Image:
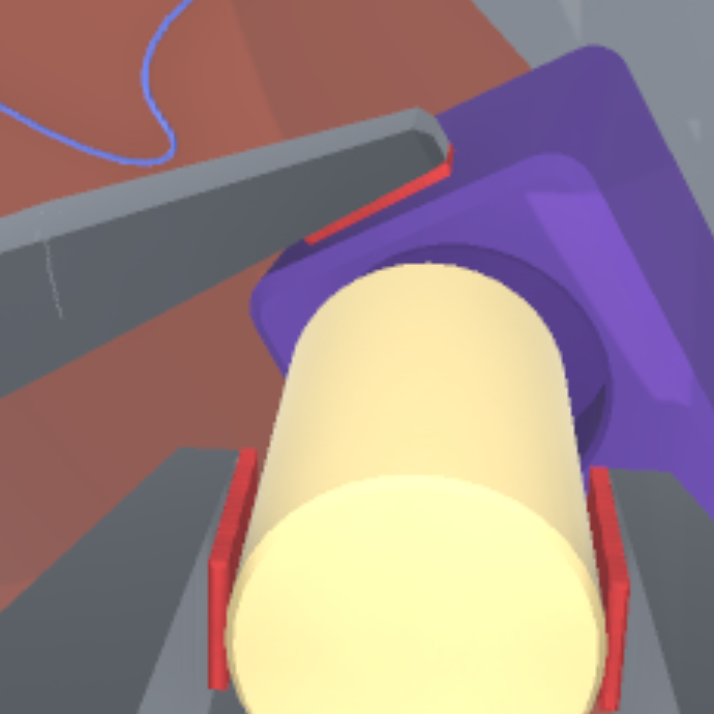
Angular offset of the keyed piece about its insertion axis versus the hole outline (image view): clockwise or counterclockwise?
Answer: clockwise
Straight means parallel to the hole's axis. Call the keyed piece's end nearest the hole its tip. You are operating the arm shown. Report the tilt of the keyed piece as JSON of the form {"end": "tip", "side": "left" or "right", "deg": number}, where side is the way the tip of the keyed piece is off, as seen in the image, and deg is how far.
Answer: {"end": "tip", "side": "left", "deg": 9}
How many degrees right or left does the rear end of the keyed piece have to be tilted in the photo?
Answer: 9° left.
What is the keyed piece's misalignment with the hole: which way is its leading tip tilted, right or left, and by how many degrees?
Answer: Left, 9 degrees
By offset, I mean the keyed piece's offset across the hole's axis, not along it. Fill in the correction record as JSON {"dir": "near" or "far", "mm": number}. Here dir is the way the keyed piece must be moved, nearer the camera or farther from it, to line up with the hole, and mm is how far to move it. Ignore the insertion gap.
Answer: {"dir": "far", "mm": 1.6}
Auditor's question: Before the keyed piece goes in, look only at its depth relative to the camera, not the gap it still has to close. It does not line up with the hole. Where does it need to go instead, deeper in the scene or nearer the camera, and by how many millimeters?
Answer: Deeper in the scene, 1.6 mm
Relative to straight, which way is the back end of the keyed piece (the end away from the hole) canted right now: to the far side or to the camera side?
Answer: Camera side
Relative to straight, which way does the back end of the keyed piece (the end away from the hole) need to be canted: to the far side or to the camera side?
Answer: Far side
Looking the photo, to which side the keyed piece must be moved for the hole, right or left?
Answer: Right
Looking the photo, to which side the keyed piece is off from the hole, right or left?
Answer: Left
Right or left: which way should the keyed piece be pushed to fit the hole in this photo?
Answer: It should be pushed to the right.
